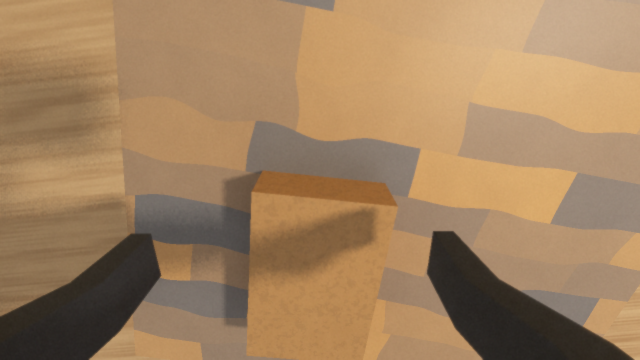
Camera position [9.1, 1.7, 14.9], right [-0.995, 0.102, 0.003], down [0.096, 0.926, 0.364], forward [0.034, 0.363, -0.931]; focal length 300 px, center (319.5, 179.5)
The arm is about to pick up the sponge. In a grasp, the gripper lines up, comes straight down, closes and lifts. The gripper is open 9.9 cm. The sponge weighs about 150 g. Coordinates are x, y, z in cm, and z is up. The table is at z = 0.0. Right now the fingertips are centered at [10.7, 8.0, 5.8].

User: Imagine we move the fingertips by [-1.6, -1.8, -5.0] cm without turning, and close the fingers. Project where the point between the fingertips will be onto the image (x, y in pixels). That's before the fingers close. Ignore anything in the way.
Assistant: [328, 161]

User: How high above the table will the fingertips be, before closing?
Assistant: 0.8 cm

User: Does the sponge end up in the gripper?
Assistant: No

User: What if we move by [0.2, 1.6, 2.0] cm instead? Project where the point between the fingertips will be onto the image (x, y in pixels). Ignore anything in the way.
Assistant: [287, 332]

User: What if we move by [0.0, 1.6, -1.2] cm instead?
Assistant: [300, 267]

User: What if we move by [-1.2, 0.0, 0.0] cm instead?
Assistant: [326, 251]

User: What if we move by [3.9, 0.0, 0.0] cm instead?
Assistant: [188, 263]

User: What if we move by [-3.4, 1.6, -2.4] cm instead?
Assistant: [375, 244]

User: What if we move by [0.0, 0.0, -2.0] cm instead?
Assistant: [296, 226]

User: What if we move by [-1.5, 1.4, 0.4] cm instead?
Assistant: [339, 289]

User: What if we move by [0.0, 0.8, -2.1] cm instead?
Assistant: [299, 241]
